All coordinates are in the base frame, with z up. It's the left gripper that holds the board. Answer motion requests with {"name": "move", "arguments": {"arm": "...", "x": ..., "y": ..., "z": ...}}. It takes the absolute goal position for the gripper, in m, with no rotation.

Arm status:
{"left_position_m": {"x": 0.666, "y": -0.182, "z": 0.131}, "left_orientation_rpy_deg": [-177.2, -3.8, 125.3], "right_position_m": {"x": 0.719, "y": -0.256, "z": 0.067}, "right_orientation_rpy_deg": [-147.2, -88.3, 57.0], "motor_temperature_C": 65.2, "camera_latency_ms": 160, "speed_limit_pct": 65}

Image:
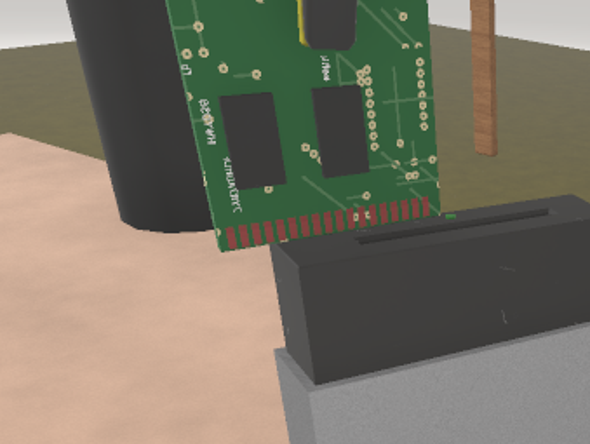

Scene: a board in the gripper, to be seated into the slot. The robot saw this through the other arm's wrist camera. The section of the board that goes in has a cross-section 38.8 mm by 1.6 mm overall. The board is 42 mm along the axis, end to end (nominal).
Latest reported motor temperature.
65.2 C
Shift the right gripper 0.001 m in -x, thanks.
{"name": "move", "arguments": {"arm": "right", "x": 0.718, "y": -0.256, "z": 0.067}}
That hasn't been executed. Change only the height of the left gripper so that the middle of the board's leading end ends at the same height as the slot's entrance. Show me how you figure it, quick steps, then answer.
Now at {"x": 0.666, "y": -0.182, "z": 0.131}
Move by {"x": 0.000, "y": 0.000, "z": -0.002}
x: 0.666 + 0.000 = 0.666
y: -0.182 + 0.000 = -0.182
z: 0.131 - 0.002 = 0.129
Answer: {"name": "move", "arguments": {"arm": "left", "x": 0.666, "y": -0.182, "z": 0.129}}
